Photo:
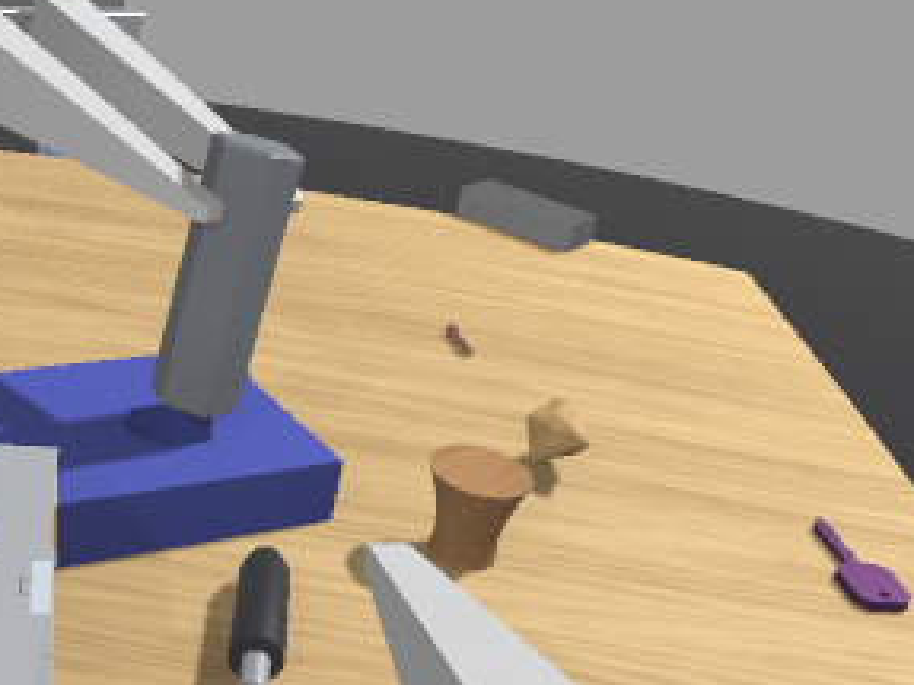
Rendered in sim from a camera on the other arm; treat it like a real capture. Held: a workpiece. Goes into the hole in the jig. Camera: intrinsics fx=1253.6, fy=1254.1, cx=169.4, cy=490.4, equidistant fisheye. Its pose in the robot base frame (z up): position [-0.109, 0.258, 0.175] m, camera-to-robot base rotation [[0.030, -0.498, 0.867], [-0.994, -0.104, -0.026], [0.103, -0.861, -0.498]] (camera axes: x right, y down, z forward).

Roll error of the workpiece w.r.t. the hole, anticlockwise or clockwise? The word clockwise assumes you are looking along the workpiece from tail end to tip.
Anticlockwise
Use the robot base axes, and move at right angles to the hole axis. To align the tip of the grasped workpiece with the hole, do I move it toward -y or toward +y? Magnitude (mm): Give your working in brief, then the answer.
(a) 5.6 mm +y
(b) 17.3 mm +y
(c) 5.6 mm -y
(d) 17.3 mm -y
Move to the right ≈ -5.6 mm, along [-0.03, -1.00, 0.00]
Move further from the camera ≈ -1.1 mm, along [1.00, -0.03, 0.00]
y: -5.6 × -1.0 + -1.1 × -0.03 = 5.6 mm
Answer: a
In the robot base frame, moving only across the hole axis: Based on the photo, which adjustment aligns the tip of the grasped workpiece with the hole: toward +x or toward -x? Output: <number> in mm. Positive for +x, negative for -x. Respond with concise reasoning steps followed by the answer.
Move to the right ≈ -5.6 mm, along [-0.03, -1.00, 0.00]
Move further from the camera ≈ -1.1 mm, along [1.00, -0.03, 0.00]
x: -5.6 × -0.03 + -1.1 × 1.0 = -0.9 mm
Answer: -0.9
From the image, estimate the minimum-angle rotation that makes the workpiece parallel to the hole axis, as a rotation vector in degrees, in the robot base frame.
[-7, -4, 0]
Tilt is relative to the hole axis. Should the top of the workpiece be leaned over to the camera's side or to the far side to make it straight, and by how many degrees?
To the camera's side, 4 degrees.
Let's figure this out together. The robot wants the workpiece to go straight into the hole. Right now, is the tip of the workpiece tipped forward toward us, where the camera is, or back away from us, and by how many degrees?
Forward toward us, 4 degrees.
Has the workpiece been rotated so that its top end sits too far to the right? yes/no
yes
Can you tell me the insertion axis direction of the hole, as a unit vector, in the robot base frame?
[0.00, 0.00, -1.00]
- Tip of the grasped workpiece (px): (192,401)
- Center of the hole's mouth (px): (169,424)
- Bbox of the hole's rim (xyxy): [124, 403, 212, 446]
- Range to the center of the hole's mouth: 34.6 cm
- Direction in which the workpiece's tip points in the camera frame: [-0.22, 0.87, 0.43]
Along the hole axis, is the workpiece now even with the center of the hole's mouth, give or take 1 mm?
No
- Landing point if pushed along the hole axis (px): (189,425)
